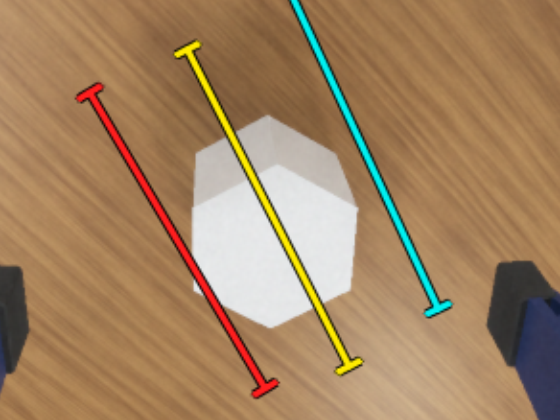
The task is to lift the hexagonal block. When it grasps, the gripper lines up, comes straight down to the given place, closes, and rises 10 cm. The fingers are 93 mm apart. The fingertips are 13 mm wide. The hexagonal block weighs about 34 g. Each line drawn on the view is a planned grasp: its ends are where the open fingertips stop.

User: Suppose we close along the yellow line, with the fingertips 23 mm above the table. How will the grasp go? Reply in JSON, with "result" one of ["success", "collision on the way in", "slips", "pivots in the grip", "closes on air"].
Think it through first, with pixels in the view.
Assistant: Open fingertips: (187, 49) and (349, 366)
Way in: clear.
The fingers overlap it by 10 mm from their tips.
Width at the pads: 36 mm
Once gripped, the pads press on it head-on.
Weight: about 34 g
Center of mass: (269, 218), 2 mm horizontally from the middle of where it's gripped
The pads can hold that.
Answer: {"result": "success"}
